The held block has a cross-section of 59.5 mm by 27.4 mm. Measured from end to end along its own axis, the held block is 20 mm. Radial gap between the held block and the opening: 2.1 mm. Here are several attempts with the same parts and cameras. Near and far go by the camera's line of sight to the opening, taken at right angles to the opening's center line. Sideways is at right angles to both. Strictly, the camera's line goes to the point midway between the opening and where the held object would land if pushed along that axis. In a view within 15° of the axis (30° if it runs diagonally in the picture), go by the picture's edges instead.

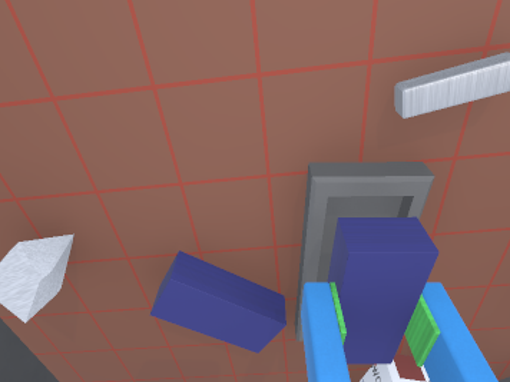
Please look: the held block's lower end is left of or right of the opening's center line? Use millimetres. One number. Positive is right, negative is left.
0.0
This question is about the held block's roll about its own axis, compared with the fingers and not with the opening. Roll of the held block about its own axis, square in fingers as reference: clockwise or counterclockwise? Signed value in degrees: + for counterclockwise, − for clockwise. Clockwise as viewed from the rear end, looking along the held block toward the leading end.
0
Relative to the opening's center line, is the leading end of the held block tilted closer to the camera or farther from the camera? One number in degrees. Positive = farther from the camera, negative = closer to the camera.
0
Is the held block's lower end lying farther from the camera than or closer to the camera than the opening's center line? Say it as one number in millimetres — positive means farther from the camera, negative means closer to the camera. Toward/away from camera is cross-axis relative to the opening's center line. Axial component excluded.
0.0
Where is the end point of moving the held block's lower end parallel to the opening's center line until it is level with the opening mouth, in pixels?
(355, 262)

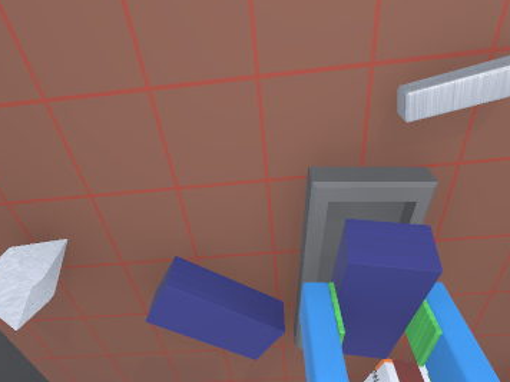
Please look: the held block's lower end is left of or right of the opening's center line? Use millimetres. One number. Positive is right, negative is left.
2.9
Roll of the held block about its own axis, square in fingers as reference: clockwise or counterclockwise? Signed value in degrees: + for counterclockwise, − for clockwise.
0
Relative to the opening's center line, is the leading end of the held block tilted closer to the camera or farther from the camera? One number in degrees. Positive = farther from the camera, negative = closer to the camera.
-6
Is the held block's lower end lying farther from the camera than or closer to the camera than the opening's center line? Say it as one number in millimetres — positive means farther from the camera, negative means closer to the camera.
-0.4
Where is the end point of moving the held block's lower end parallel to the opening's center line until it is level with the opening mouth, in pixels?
(363, 266)

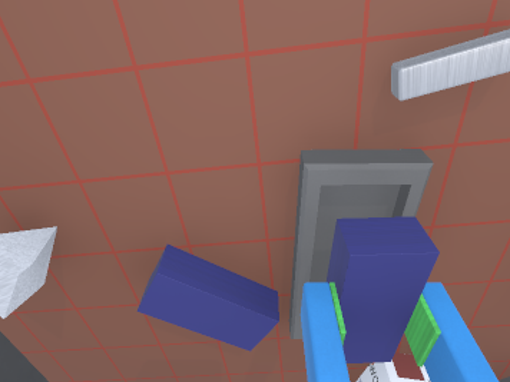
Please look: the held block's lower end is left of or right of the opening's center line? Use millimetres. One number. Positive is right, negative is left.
0.6
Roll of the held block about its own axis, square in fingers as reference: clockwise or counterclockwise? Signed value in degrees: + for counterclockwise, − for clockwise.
0
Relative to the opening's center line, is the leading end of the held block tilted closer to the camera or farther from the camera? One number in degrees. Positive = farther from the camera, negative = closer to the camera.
-2
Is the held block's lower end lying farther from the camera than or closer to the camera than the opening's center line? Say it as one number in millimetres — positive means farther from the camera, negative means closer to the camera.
6.8
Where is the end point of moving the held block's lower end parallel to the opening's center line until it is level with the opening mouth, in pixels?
(355, 266)

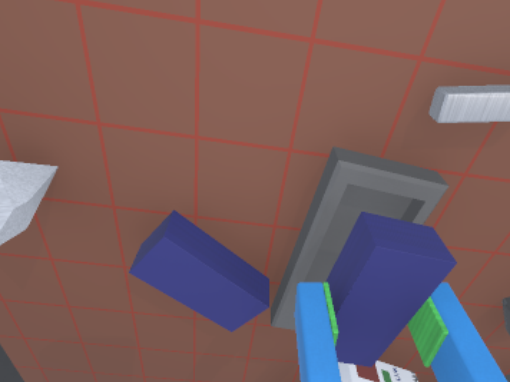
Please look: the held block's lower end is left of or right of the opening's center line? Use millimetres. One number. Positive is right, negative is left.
0.6
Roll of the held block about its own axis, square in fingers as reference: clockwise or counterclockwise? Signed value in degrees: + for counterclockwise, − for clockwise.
-14
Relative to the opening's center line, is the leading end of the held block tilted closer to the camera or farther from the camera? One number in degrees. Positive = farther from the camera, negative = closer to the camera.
1
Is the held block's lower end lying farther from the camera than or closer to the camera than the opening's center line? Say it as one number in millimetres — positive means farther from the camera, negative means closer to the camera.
1.2
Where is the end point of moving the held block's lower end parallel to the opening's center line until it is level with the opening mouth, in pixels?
(354, 257)

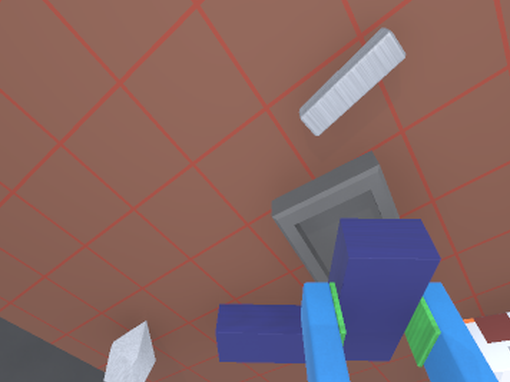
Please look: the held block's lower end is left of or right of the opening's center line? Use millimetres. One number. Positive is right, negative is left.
-0.5
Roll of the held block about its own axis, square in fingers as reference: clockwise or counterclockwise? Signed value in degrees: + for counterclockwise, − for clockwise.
0
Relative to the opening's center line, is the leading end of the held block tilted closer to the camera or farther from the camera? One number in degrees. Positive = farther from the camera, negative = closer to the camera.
-2
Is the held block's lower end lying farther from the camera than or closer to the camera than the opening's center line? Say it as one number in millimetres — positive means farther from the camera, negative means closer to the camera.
-3.3
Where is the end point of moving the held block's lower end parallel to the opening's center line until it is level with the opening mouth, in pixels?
(356, 257)

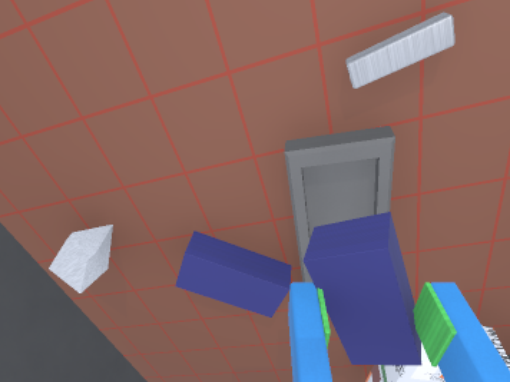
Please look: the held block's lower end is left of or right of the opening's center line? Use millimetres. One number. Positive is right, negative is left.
8.5
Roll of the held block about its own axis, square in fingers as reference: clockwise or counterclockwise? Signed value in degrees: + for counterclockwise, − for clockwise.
26
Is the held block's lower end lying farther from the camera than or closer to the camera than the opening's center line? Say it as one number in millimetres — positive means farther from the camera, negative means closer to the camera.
5.1
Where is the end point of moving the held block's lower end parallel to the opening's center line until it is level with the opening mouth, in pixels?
(361, 231)

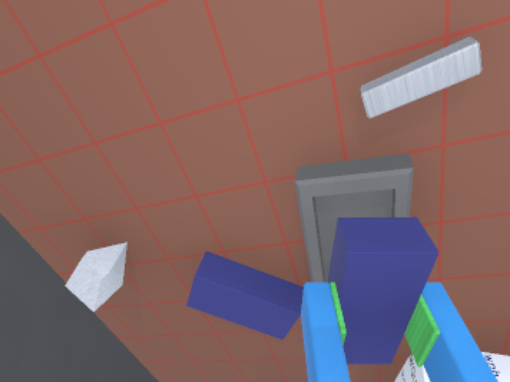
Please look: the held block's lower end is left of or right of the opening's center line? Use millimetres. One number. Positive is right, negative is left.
2.1
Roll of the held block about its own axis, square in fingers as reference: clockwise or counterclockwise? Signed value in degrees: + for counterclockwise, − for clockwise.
0
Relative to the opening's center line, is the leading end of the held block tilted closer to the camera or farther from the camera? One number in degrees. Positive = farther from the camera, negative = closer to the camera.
0
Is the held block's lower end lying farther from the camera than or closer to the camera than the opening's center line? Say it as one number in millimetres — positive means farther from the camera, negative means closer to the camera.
-2.6
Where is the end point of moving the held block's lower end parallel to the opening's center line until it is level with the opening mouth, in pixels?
(359, 249)

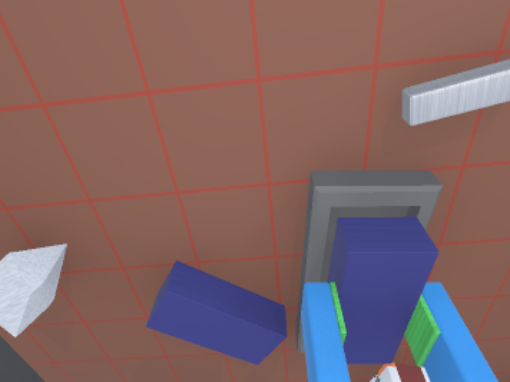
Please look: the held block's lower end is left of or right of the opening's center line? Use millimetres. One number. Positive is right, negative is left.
0.0
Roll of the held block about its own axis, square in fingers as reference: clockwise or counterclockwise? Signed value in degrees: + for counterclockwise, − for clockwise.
0
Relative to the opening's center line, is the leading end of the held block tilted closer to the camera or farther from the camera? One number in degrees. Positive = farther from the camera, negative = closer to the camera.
0
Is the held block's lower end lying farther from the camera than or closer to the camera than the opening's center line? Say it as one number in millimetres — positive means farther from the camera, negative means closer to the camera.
0.0
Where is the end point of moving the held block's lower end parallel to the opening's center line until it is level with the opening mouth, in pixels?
(359, 273)
